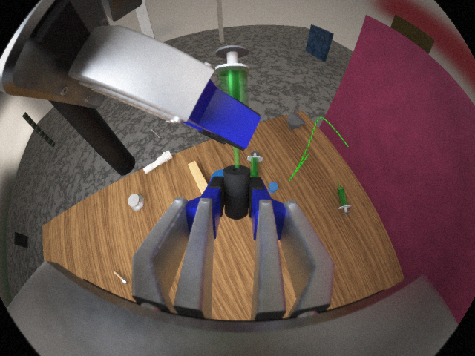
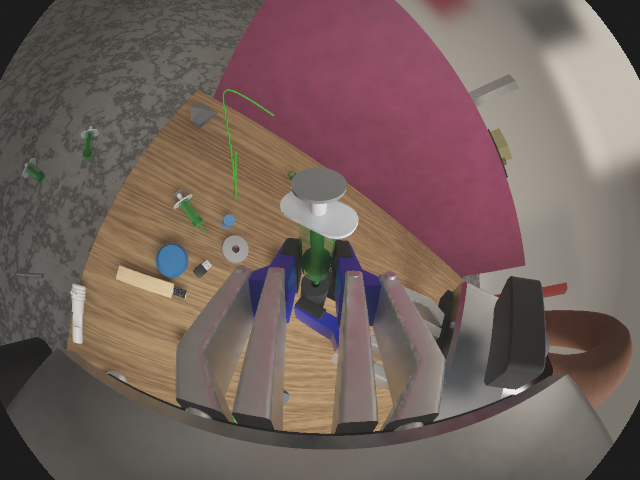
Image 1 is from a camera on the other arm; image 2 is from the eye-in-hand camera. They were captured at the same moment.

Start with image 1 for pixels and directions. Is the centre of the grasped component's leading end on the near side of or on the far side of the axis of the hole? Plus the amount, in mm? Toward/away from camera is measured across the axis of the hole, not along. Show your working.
Image 1: tip at (237, 166), hole at (237, 169)
Image 2: tip at (316, 282), hole at (315, 283)
Let g be the gap along the axis, d the offset away from image 1's camera, and s the offset to the right in image 1
s ≈ 0.2 mm
In image 1 it looks 2.0 mm out along the axis: 0.93 g + 0.37 d = 2.0
In image 2 it looks 0.5 mm across the axis (right is positive): -0.93 d + 0.38 s = 0.5
Solving: g = 2.3 mm, d = -0.5 mm
Answer: 0.5 mm to the near side
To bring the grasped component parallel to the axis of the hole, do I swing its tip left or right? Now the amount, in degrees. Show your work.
Tip at (237, 166)
50 mm back along its center line: (234, 95)
If it were straight, that would be at (238, 94)
The difference has a component of 4.5 px left
At about 1.55 px/mm, that's 4.5 / 1.55 = 2.9 mm
Its tail end leans asin(2.9 / 50) = 3° that way, so its tip points right
Answer: 3° left
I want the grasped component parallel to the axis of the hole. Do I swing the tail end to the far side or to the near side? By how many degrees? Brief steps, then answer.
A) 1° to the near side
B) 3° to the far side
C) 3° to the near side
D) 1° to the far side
If it were straight, the grasped component would be seen about 69° from end-on
It's seen about 72° from end-on
Its tail end leans 72 - 69 = 3° to the far side, so its tip points to the near side
Answer: C
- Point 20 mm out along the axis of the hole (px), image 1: (237, 142)
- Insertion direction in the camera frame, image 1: [-0.02, 0.91, 0.42]
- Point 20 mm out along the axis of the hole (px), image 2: (317, 268)
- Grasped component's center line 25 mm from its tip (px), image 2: (316, 262)
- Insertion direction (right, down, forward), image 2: [-0.10, 0.64, 0.76]
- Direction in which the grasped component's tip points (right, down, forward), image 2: [-0.02, 0.62, 0.78]
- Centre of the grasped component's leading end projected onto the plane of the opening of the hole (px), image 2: (316, 283)
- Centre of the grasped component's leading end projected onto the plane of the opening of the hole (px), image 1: (237, 169)
